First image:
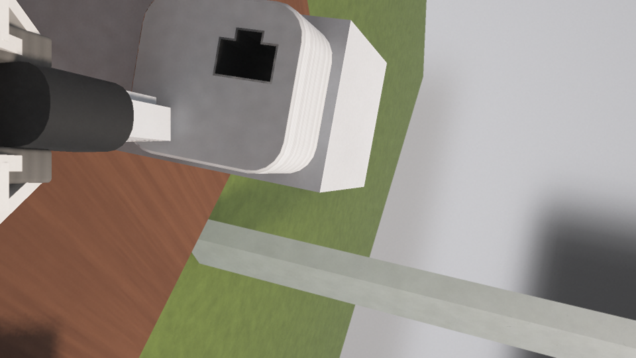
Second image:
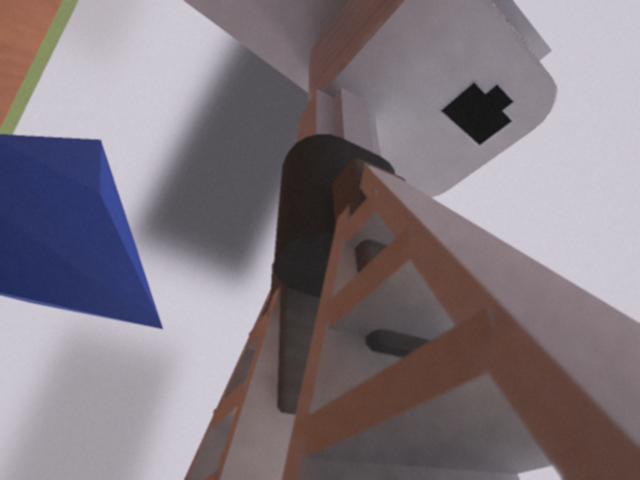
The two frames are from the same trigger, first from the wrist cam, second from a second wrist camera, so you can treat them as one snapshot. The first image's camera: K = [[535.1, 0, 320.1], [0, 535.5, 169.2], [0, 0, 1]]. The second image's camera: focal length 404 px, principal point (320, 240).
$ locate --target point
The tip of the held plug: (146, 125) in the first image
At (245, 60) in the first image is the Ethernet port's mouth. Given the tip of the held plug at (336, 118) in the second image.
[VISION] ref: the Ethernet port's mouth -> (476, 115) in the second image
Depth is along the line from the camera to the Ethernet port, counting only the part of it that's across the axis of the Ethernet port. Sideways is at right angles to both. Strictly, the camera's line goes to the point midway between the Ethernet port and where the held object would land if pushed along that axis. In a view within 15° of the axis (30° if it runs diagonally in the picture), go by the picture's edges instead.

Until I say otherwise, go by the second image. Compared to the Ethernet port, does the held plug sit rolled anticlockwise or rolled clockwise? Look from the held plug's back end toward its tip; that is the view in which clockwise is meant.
Anticlockwise

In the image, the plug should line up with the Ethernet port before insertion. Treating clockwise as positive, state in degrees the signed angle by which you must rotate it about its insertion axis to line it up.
+10.6°

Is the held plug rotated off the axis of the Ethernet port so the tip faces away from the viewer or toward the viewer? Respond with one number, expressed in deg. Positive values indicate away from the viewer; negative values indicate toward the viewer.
1.2

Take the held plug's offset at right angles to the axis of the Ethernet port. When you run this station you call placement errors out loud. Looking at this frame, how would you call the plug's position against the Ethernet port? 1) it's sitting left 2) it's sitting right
1

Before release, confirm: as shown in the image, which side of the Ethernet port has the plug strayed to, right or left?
Left
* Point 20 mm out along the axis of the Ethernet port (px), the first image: (191, 34)
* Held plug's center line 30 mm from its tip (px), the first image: (23, 107)
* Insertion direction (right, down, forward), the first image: [0.28, 0.00, 0.96]
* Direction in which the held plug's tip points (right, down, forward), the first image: [0.30, 0.01, 0.95]
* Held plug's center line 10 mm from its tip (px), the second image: (338, 153)
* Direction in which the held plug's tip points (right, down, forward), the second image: [0.00, -0.75, 0.66]
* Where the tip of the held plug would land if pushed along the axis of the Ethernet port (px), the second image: (336, 117)
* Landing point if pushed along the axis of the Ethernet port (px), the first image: (147, 125)

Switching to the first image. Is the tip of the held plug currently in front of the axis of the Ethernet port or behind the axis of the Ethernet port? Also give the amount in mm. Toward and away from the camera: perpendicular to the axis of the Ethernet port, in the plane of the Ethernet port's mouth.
Behind, 17 mm

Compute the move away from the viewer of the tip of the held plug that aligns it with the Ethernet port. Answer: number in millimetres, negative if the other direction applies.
-17
